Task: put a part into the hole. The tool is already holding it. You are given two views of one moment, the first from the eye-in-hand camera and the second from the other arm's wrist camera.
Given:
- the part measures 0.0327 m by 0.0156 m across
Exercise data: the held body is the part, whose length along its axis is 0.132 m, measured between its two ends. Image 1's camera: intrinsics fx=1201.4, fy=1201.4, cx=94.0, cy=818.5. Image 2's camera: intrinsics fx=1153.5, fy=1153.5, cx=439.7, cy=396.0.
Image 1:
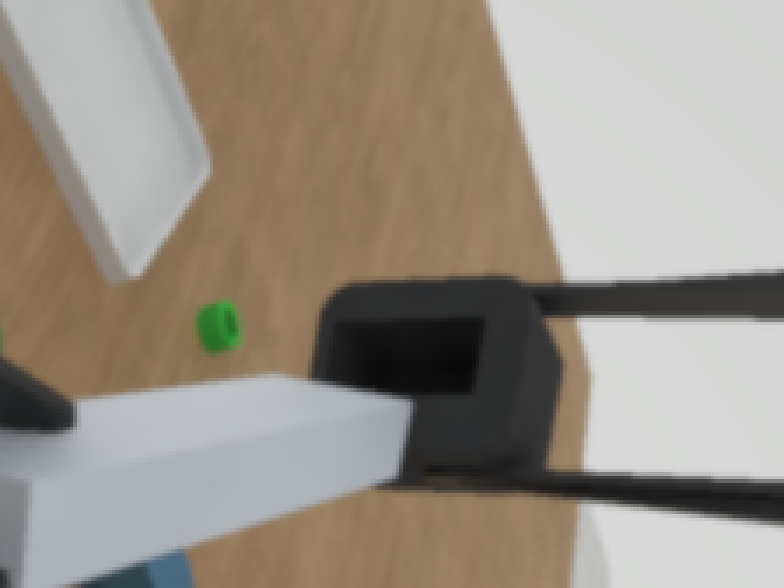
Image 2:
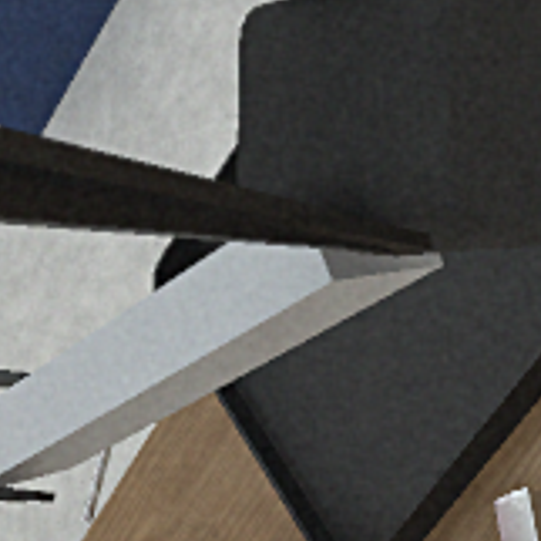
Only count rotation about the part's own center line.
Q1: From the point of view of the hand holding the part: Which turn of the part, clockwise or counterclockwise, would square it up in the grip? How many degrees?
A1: counterclockwise, 19°
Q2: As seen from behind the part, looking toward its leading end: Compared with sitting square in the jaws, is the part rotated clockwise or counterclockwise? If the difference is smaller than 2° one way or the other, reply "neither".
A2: clockwise
